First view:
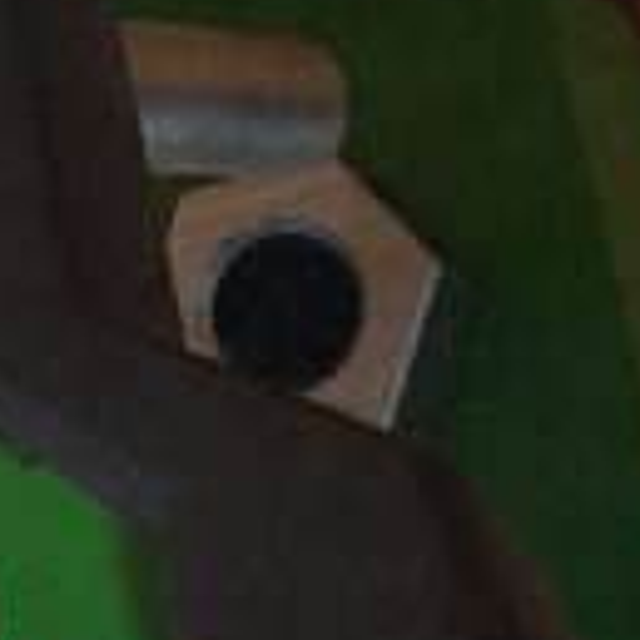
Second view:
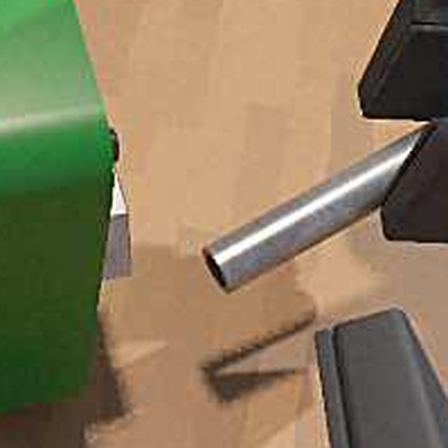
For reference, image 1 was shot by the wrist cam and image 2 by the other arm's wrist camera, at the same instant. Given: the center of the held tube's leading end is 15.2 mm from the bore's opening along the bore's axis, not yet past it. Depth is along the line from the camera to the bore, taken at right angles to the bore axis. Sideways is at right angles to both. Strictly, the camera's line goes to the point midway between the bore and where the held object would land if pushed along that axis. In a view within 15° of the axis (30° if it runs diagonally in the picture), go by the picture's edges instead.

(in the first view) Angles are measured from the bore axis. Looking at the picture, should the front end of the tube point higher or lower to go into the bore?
lower
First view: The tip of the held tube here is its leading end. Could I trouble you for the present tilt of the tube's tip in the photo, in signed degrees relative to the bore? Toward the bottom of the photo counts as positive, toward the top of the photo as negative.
-17.8°
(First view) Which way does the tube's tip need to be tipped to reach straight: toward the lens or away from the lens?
Away from the lens, by 5.4°.
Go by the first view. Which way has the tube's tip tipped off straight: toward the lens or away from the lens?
Toward the lens, by 5.4°.
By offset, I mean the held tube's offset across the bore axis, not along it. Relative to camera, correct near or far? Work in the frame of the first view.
Far
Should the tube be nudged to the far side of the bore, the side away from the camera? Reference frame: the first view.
Yes
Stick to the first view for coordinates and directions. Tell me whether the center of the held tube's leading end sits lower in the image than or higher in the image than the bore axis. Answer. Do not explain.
Higher
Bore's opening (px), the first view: (277, 306)
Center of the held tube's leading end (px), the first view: (288, 105)
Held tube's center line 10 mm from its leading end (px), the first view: (181, 99)
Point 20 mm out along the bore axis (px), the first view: (131, 232)
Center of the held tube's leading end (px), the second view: (215, 270)
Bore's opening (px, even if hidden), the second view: (115, 215)
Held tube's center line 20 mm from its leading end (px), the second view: (320, 212)
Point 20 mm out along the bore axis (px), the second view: (234, 194)
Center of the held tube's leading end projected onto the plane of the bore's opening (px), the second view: (126, 287)
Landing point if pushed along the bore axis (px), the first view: (390, 169)
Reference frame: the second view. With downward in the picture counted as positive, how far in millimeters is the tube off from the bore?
+11.7 mm
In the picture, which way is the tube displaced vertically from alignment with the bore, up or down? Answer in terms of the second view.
Down
